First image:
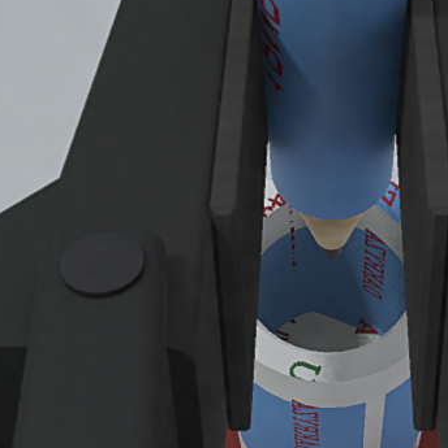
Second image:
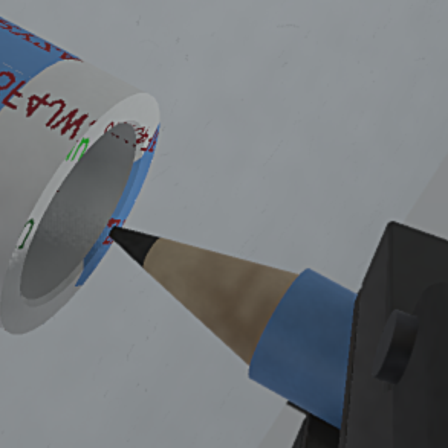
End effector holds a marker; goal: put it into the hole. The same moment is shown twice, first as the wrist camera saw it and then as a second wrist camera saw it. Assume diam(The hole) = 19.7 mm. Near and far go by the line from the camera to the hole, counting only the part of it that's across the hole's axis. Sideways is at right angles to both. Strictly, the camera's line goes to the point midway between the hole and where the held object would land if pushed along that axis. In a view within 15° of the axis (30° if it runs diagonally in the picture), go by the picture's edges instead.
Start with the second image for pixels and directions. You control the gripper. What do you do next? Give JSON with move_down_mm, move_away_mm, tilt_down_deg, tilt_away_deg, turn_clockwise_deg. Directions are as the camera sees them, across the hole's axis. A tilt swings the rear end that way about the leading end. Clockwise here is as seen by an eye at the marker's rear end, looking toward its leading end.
{"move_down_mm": -0.3, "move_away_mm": -0.1, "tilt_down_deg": 0, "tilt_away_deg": 0, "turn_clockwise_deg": 0}
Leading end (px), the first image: (331, 254)
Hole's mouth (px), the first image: (328, 267)
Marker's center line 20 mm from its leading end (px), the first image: (331, 163)
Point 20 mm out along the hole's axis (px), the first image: (328, 180)
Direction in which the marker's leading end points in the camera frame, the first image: [0.00, 0.54, 0.84]
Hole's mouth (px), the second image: (84, 212)
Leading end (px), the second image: (112, 230)
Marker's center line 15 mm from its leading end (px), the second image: (240, 301)
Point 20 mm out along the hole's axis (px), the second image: (256, 306)
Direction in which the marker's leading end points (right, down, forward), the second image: [-0.88, -0.43, 0.19]
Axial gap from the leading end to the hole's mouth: 3.4 mm
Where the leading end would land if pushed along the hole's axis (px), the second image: (83, 215)
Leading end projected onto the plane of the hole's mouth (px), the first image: (331, 268)
